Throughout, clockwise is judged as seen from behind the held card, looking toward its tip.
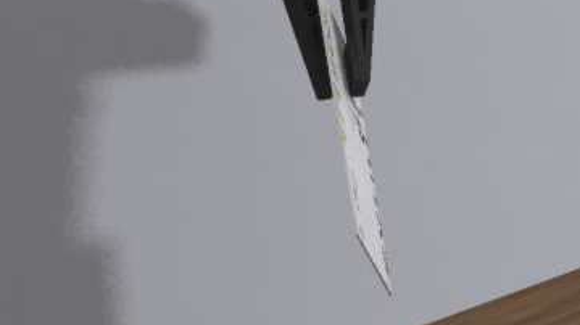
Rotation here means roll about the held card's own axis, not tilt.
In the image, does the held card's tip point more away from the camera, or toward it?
Toward
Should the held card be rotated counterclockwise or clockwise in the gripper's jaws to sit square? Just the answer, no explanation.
Counterclockwise
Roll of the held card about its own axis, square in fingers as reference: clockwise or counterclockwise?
Clockwise
